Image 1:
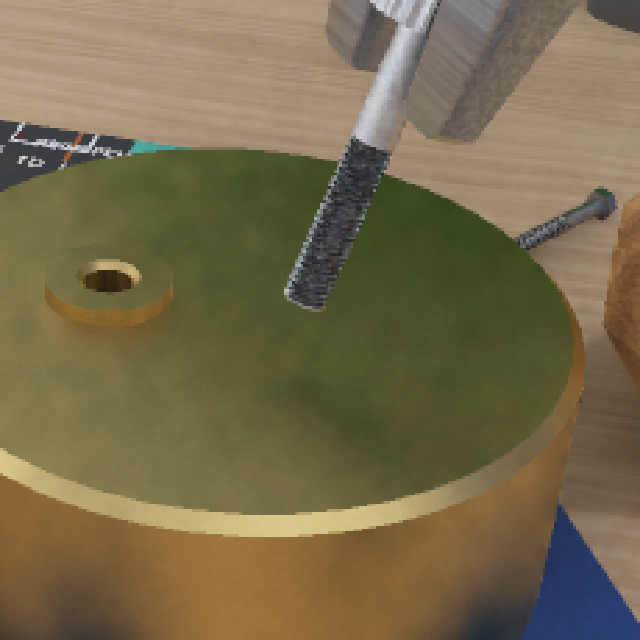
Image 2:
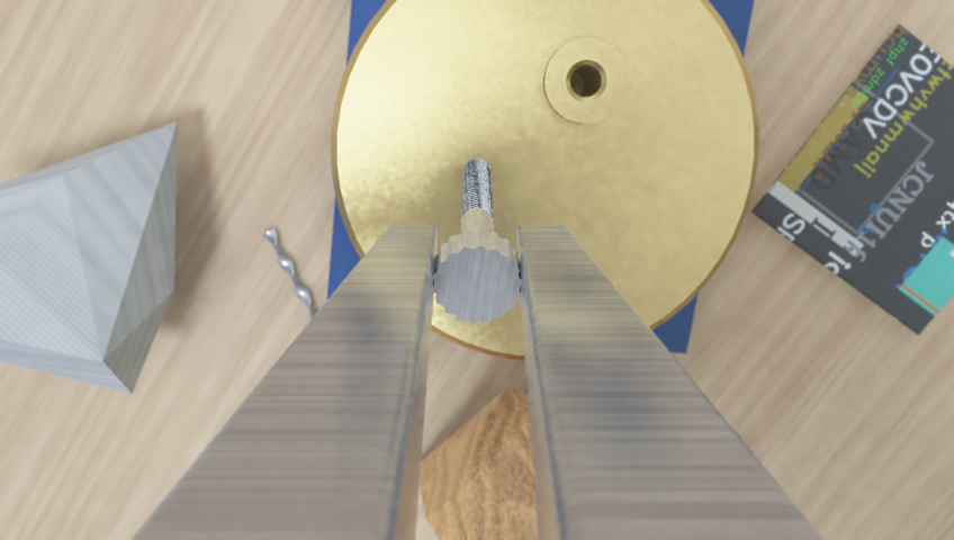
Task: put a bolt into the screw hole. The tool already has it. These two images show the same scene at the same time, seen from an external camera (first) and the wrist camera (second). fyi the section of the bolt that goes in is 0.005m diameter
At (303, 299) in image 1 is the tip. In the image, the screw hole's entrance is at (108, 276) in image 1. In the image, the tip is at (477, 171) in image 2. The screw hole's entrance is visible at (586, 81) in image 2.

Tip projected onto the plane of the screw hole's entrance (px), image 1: (299, 342)
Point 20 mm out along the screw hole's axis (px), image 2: (605, 75)
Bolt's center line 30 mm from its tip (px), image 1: (414, 46)
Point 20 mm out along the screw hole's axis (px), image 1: (111, 120)
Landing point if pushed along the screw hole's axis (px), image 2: (477, 168)
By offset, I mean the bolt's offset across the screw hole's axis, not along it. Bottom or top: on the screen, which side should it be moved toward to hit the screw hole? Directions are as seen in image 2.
top
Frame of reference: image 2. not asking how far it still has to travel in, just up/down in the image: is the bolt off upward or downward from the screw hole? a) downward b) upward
a
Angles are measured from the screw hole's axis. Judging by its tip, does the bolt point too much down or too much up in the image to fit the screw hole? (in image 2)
up
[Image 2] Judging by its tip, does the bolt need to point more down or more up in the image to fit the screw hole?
down
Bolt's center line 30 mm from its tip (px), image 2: (477, 256)
